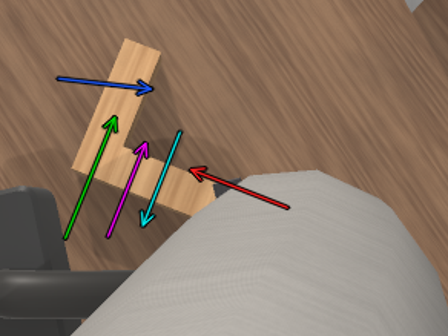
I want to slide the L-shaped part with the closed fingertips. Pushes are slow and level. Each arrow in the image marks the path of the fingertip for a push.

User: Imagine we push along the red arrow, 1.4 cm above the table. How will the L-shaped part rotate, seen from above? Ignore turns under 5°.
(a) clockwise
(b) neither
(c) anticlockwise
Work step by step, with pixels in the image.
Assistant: The push goes from [287, 207] to [191, 169].
In the image, it goes mostly left.
The center of mass is at [144, 149].
The push's line passes through the center of mass.
Pushing left, through the center of mass, slides it with almost no turn.
Answer: b
